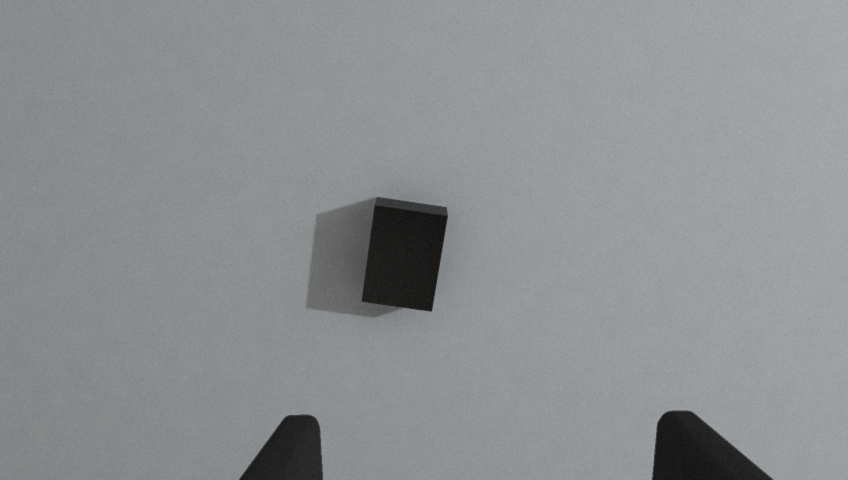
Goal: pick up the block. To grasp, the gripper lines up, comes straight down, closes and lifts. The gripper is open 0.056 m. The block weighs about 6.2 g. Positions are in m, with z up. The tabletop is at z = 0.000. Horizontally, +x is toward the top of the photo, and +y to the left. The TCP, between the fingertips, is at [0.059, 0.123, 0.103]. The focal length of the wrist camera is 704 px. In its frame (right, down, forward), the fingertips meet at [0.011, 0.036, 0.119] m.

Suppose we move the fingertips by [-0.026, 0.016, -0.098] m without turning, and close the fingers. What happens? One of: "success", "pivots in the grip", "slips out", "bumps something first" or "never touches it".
never touches it

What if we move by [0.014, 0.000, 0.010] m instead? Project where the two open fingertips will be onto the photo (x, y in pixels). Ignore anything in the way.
[308, 412] and [685, 408]

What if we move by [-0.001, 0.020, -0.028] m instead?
[244, 383] and [514, 380]

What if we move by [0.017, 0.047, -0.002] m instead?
[31, 361] and [371, 357]
